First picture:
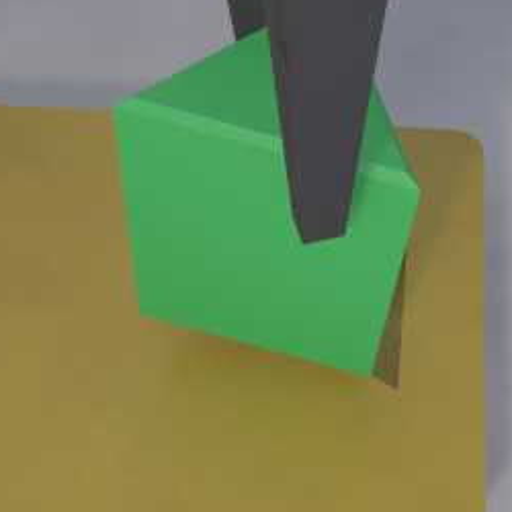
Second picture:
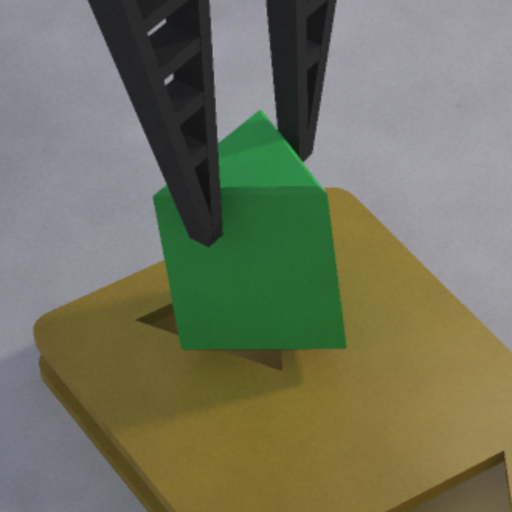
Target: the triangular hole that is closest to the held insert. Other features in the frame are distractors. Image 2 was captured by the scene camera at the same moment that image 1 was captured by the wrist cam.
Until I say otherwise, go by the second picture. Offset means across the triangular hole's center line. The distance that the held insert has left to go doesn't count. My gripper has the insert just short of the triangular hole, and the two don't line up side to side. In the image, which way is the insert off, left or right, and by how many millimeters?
Right, 9.0 mm

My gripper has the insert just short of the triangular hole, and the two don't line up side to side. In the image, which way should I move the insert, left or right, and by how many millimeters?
Left, 9.0 mm

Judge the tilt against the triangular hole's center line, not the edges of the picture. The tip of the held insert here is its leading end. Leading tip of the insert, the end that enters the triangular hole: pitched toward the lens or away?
Toward the lens

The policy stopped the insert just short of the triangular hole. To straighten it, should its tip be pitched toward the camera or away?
Its tip should be pitched away from the camera.

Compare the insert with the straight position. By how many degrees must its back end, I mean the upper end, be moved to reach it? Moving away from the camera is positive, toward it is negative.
-7°

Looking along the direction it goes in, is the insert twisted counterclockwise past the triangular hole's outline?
Yes.

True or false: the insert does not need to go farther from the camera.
False

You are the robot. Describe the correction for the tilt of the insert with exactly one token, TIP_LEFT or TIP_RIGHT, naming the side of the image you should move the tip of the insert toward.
TIP_LEFT

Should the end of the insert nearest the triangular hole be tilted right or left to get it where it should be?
left

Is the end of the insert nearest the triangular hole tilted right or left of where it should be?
right
